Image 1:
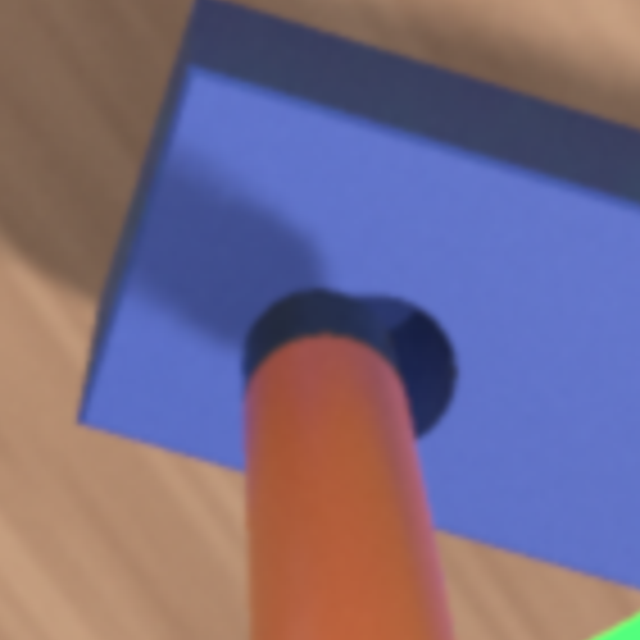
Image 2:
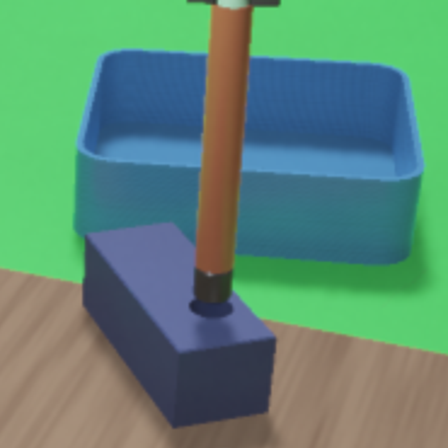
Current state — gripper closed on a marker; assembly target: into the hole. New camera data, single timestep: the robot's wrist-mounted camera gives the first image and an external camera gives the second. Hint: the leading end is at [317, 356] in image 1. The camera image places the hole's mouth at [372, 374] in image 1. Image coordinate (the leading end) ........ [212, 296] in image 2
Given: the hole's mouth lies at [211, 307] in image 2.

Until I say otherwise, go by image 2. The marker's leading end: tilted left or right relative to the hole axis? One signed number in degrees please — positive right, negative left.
+1.0
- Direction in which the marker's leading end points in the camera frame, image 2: [0.03, 0.87, 0.50]
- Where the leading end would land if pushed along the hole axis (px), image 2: [210, 317]
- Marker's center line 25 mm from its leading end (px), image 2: [217, 226]
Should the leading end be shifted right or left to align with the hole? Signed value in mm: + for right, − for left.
0.0
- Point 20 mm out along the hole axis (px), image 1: [387, 476]
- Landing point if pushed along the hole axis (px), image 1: [314, 320]
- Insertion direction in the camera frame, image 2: [0.01, 0.86, 0.50]
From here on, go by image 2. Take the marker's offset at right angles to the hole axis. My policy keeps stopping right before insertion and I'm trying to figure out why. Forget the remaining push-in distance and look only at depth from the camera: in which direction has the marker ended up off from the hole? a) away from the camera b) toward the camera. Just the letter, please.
b
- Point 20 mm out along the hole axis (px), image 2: [216, 252]
